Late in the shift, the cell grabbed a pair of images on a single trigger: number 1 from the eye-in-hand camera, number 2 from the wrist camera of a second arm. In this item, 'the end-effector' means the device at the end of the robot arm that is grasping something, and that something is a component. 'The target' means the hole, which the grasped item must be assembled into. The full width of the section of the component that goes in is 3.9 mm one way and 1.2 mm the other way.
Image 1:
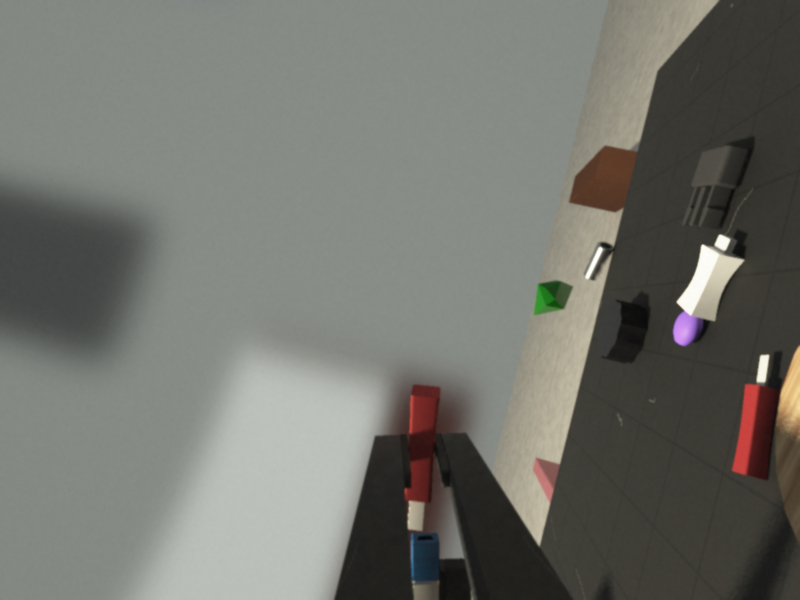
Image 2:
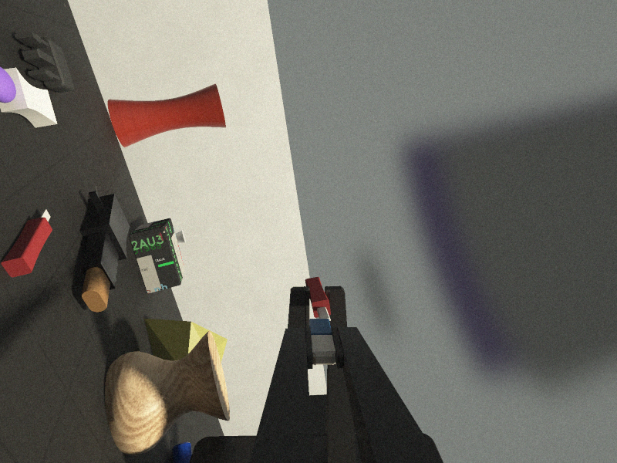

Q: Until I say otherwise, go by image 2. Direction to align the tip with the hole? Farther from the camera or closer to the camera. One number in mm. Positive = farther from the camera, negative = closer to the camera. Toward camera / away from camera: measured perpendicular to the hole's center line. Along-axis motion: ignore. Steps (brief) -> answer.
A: Image 2: tip at (325, 320), hole at (319, 323)
Image 1: tip at (415, 528), hole at (425, 537)
Let g be the gap along the axis, d the offset away from image 2's camera, and s the offset to the right in image 2
s ≈ 2.6 mm
In image 2 it looks 0.9 mm out along the axis: 0.44 g - 0.9 d + 0.02 s = 0.9
In image 1 it looks 2.1 mm out along the axis: 0.76 g - 0.64 d + 0.04 s = 2.1
Solving: g = 3.1 mm, d = 0.6 mm
Final answer: -0.6
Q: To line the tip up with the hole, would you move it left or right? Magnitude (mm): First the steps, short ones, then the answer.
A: Tip at (325, 320), hole at (319, 323)
Gap along the axis ≈ 3.1 mm
Pushed straight in, it lands at (326, 324)
Its miss has a component of 7.0 px right
Scale that way ≈ 2.75 px/mm
Offset = 7.0 / 2.75 = 2.5 mm
Final answer: 2.5 mm left
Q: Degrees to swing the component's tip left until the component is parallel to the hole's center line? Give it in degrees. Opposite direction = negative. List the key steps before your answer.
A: Tip at (325, 320)
30 mm back along its center line: (315, 291)
If it were straight, that would be at (320, 291)
The difference has a component of 4.7 px left
At about 2.21 px/mm, that's 4.7 / 2.21 = 2.1 mm
Its back end leans asin(2.1 / 30) = 4° that way, so its tip points right
Final answer: +4
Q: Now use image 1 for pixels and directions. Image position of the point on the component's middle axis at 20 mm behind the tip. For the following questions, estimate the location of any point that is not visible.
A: (420, 460)
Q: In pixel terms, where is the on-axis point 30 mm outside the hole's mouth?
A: (425, 434)
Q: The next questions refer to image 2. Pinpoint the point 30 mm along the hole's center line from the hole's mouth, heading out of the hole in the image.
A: (314, 293)
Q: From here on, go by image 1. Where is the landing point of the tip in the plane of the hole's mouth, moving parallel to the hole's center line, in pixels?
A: (415, 538)
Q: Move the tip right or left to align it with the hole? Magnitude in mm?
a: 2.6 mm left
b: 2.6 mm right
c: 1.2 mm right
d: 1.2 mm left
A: b
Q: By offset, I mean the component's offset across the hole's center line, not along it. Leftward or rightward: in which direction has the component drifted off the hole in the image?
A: Leftward
